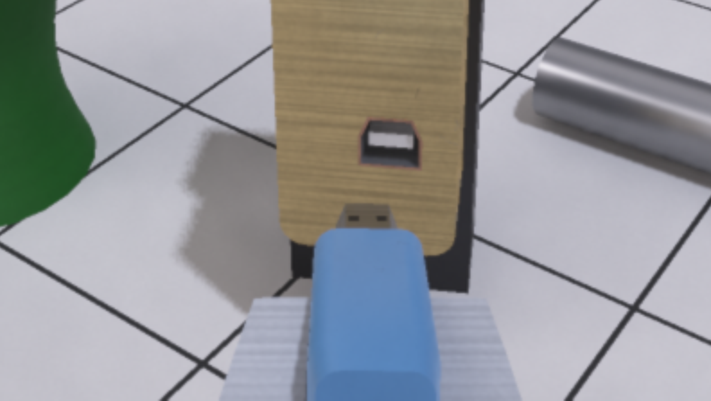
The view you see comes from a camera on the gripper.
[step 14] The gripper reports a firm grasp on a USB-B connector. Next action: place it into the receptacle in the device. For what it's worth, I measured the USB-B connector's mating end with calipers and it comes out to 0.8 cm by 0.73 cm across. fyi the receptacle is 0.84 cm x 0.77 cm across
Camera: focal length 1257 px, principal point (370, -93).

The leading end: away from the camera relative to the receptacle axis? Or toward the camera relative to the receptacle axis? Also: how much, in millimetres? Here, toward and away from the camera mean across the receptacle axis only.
1.2 mm away

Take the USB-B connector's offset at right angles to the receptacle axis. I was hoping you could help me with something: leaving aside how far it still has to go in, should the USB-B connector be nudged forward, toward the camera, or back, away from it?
forward

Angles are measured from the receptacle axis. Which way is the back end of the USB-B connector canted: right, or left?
It's canted right.

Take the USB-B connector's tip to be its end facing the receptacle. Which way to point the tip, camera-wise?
Toward the camera.

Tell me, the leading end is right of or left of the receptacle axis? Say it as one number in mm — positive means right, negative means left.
-0.9

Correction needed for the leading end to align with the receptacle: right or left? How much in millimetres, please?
0.9 mm right
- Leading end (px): (366, 229)
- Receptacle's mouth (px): (390, 143)
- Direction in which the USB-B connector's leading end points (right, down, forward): [-0.02, -0.11, 0.99]
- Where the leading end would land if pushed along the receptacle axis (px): (382, 149)
